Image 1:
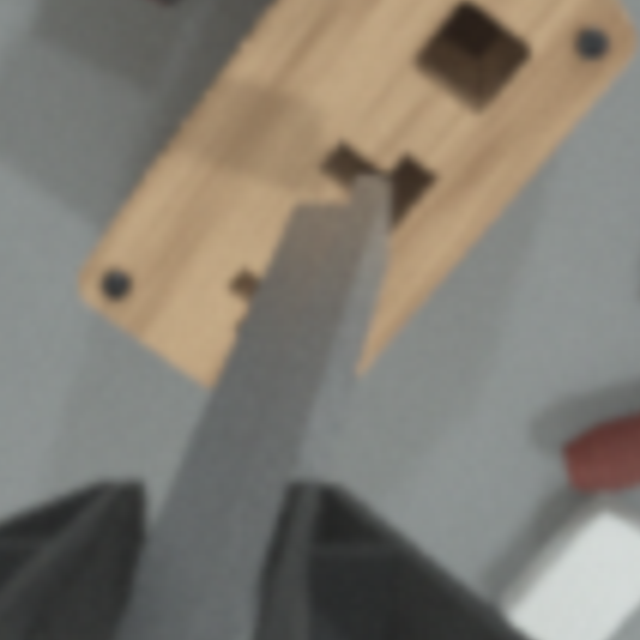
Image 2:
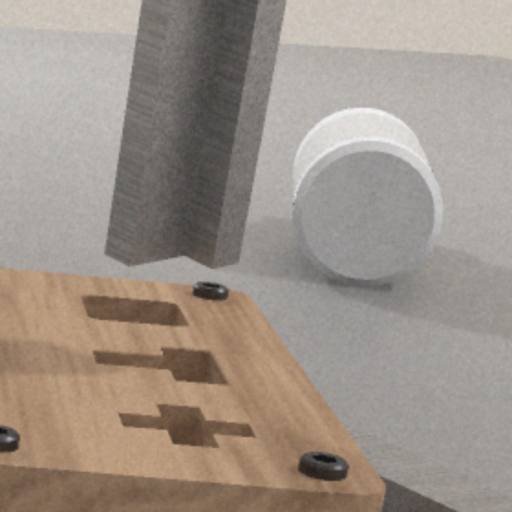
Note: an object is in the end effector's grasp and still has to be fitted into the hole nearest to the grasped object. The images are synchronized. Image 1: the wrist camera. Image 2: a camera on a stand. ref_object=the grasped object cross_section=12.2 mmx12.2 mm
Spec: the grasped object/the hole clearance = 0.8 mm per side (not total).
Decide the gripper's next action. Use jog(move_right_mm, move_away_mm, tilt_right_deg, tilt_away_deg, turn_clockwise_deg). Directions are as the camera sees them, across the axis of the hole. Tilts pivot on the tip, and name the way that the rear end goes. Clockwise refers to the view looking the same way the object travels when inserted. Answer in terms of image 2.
jog(1.5, 1.9, -2, 8, 37)
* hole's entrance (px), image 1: [368, 184]
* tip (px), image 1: [342, 217]
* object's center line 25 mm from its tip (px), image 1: [306, 315]
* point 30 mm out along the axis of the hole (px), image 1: [350, 266]
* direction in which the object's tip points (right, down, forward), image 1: [0.14, -0.51, 0.85]
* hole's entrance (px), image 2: [157, 361]
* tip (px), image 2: [158, 252]
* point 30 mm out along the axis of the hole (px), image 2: [194, 87]
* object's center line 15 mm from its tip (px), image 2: [180, 116]
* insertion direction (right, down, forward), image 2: [-0.09, 0.95, 0.31]
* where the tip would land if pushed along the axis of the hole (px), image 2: [143, 364]
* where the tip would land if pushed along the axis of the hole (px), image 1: [350, 186]

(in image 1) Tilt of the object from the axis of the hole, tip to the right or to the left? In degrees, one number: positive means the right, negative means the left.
3
